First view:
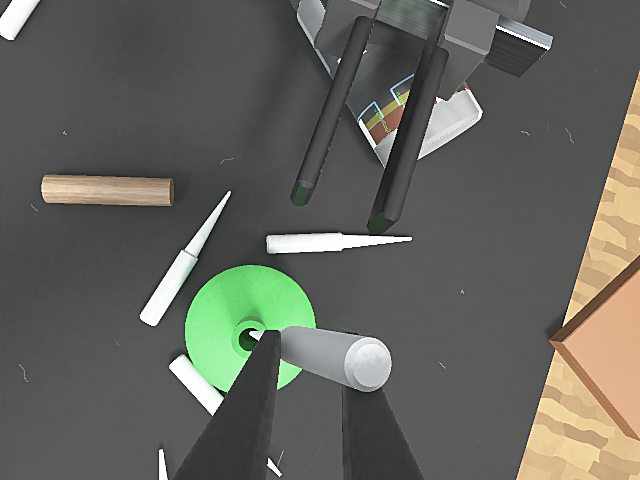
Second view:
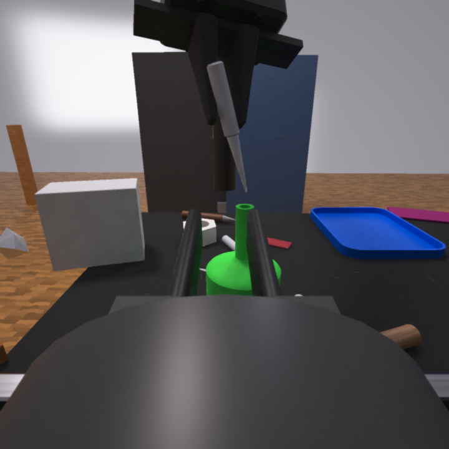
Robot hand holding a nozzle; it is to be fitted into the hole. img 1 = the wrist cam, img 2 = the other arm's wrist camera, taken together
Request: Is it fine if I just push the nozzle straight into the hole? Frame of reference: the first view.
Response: Not yet. Swing the nozzle's tail end 16 deg left, pivoting on its tip. Move the nozzle 0.0028 m down in the image. Then slide it straight in.
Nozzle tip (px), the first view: [251, 333]
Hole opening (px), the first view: [250, 339]
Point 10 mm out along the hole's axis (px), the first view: [250, 342]
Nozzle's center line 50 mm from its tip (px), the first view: [315, 350]
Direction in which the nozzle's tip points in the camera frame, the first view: [-0.39, 0.10, 0.92]
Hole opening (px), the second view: [244, 206]
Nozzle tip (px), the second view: [246, 191]
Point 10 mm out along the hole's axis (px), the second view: [245, 191]
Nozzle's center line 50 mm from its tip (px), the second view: [226, 111]
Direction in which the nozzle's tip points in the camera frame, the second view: [0.26, 0.86, 0.43]
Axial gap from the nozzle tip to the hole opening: 0.0108 m
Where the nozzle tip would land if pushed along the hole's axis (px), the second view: [245, 207]
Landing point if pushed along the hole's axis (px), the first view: [251, 330]
